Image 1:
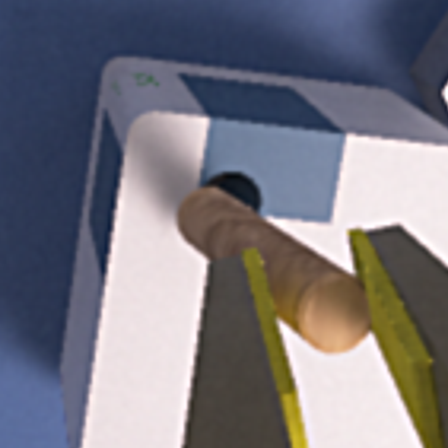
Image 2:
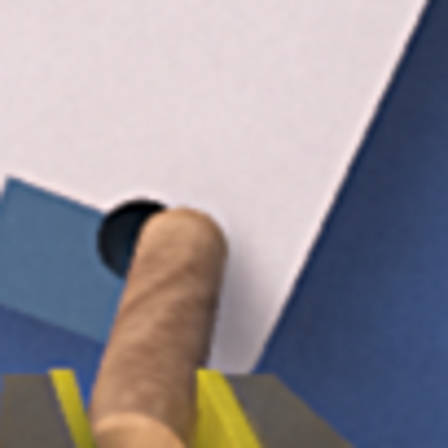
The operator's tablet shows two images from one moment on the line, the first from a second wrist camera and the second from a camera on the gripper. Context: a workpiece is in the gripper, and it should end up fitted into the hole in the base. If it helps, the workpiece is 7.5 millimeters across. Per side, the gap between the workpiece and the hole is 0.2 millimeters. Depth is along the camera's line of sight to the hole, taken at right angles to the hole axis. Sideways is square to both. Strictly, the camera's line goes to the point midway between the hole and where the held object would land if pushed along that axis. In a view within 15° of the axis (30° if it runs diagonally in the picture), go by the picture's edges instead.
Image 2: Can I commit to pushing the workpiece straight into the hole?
No. Tilt the workpiece's tail end 9° right, pivoting on its tip. Move the workpiece 0.0036 m left. Then guide it straight in.
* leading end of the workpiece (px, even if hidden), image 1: [205, 217]
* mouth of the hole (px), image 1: [229, 202]
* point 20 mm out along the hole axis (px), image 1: [262, 253]
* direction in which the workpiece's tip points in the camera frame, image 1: [-0.22, -0.10, 0.97]
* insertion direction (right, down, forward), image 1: [-0.09, -0.18, 0.98]
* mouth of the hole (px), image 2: [141, 241]
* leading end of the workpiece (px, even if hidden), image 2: [184, 245]
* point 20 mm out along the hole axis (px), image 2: [152, 321]
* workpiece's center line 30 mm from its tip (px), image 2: [149, 391]
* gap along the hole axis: 0.0023 m
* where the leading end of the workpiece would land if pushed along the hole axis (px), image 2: [182, 237]
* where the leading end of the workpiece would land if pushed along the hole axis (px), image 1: [202, 211]

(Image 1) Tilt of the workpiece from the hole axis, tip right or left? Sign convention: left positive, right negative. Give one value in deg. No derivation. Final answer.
9
